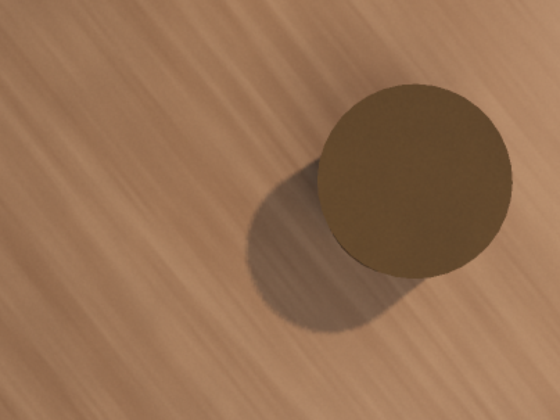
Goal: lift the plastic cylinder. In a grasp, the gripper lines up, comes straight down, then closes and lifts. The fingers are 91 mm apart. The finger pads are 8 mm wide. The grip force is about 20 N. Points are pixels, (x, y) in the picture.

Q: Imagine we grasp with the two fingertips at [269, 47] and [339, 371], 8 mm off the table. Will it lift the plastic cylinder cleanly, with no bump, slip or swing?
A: No
